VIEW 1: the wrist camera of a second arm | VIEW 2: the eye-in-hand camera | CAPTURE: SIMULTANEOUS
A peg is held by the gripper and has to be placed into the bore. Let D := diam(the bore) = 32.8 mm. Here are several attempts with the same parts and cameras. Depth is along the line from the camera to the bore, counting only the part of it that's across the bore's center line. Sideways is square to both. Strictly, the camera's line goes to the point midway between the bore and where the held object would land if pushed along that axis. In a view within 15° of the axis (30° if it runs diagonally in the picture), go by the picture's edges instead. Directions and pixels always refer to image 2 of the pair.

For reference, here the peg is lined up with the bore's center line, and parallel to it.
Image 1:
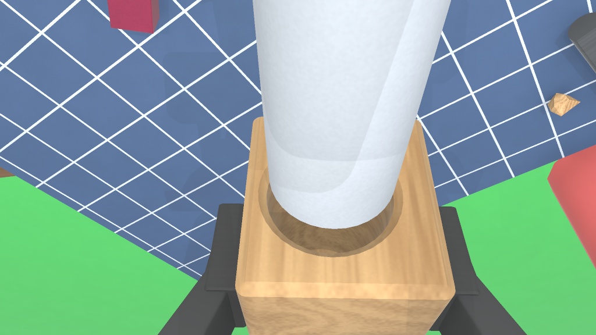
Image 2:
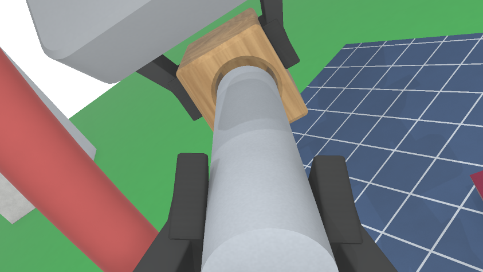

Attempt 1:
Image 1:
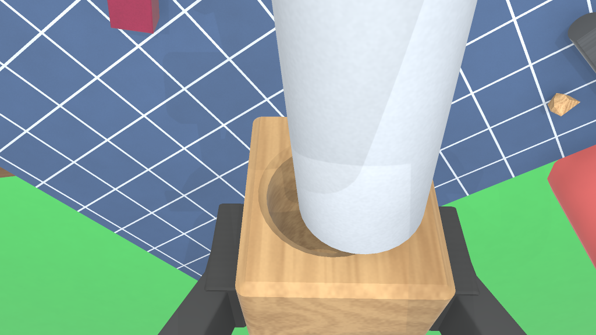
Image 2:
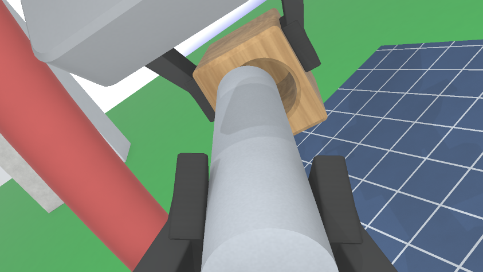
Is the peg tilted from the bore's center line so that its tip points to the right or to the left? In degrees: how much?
left, 5°
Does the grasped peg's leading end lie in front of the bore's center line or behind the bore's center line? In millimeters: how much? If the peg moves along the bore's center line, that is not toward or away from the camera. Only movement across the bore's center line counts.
behind, 1 mm
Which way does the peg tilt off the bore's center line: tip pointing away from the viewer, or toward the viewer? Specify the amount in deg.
away, 1°

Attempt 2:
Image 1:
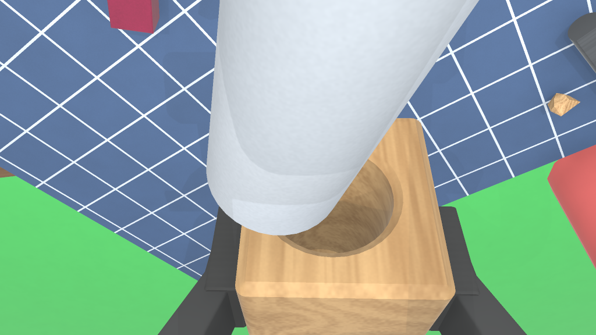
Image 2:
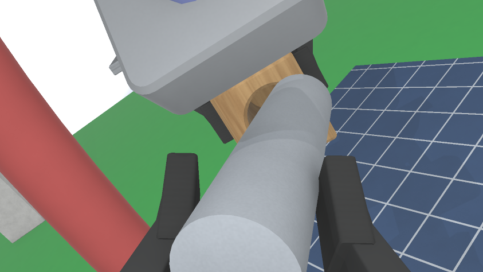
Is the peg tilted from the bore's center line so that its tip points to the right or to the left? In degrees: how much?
right, 14°
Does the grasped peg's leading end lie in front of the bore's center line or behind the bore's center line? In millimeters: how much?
in front, 6 mm

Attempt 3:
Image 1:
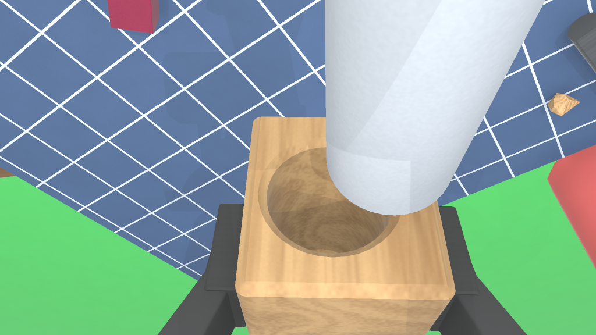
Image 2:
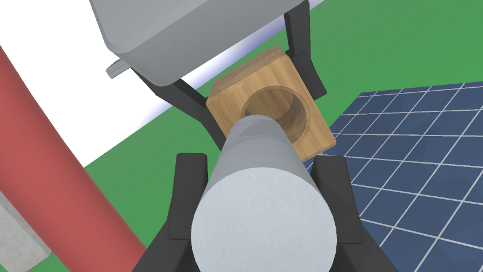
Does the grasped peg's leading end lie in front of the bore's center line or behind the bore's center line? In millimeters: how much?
behind, 8 mm
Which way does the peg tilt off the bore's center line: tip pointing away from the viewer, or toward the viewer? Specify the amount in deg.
away, 9°

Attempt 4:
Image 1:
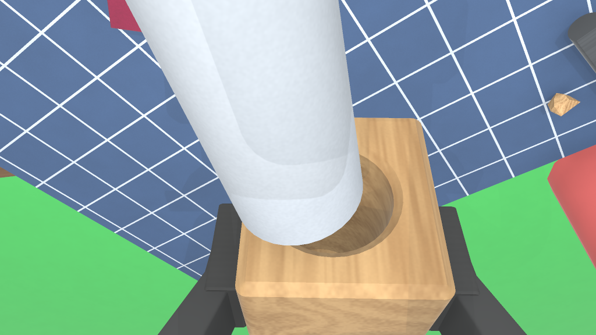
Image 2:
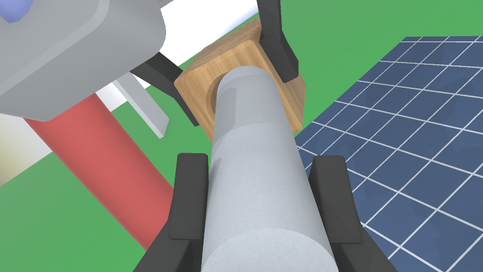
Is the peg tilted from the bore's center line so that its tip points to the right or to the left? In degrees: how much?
left, 9°
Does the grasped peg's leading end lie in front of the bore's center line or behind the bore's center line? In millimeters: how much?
in front, 9 mm
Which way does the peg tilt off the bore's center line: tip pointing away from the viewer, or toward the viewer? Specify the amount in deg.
away, 7°

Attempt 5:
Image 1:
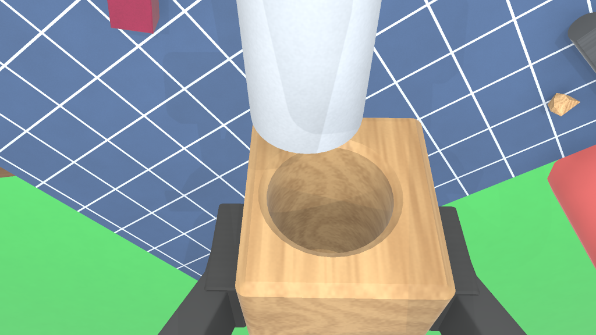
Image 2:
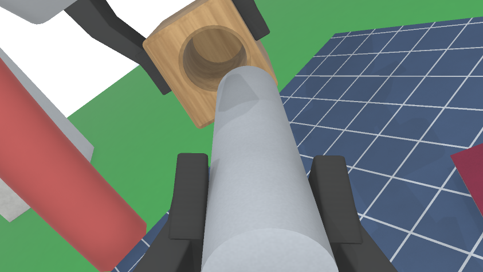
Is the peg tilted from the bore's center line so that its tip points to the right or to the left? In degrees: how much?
0°
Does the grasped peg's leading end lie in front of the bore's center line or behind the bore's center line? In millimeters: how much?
behind, 15 mm
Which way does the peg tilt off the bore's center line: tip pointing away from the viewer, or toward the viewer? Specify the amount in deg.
0°
